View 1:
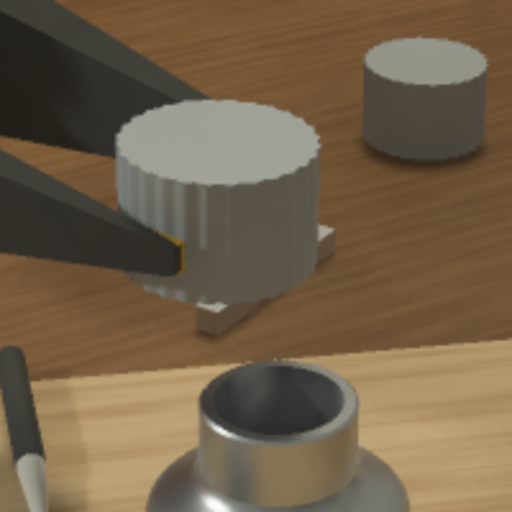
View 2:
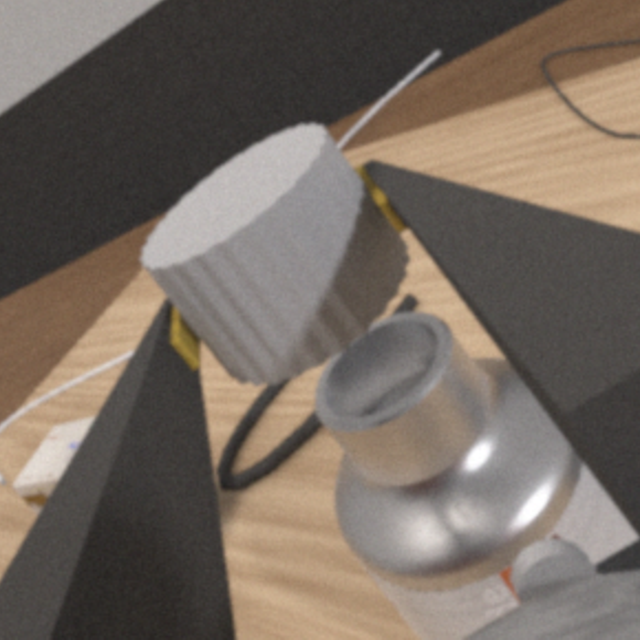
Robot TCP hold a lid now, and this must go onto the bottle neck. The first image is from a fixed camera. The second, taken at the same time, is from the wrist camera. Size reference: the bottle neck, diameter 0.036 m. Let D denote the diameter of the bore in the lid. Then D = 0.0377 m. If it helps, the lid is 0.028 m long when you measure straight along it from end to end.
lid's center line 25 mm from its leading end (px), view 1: [218, 154]
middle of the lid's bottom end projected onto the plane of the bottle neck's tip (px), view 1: [220, 373]
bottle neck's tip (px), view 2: [379, 366]
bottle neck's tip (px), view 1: [278, 399]
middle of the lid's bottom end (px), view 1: [218, 256]
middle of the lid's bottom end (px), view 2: [313, 302]
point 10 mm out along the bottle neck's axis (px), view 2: [355, 333]
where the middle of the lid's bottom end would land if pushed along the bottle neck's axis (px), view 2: [395, 413]
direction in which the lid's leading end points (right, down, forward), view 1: [-0.06, 0.87, 0.48]
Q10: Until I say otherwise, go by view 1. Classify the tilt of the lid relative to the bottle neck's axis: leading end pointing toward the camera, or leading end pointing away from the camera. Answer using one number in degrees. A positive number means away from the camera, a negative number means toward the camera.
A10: 0
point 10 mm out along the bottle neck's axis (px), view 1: [279, 361]
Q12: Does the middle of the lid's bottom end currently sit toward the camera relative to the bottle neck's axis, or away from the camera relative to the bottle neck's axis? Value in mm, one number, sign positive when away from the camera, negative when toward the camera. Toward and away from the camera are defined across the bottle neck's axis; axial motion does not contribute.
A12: +11.4
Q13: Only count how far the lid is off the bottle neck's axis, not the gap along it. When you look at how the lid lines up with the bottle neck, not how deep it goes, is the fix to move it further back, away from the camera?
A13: No
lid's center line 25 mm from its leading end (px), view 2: [240, 205]
